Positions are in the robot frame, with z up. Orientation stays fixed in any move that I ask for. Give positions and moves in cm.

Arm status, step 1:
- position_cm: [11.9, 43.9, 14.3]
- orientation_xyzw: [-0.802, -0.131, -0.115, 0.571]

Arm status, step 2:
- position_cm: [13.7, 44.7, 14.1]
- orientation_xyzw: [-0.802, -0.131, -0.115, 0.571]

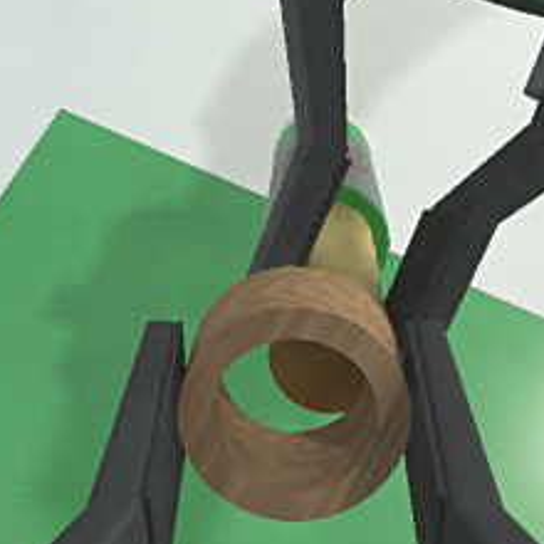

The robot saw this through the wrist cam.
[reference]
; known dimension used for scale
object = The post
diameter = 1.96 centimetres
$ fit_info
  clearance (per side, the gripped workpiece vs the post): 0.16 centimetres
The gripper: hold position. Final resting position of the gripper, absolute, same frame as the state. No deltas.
[13.7, 44.7, 14.1]

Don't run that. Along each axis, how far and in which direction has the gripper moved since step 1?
[1.8, 0.8, -0.2]

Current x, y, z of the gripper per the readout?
[13.7, 44.7, 14.1]
